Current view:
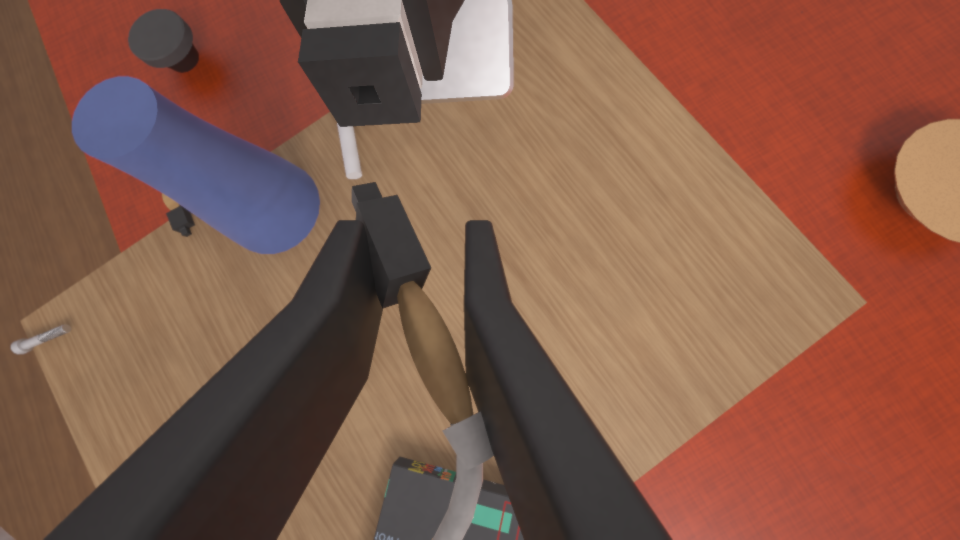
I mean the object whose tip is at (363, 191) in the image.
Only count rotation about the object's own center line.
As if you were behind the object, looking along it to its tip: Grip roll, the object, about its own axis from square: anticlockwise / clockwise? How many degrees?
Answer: Clockwise, 18°

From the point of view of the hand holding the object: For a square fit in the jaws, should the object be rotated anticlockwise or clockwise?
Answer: Anticlockwise

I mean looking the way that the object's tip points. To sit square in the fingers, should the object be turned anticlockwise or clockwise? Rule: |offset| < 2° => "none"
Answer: Anticlockwise

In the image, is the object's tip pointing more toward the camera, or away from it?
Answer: Away
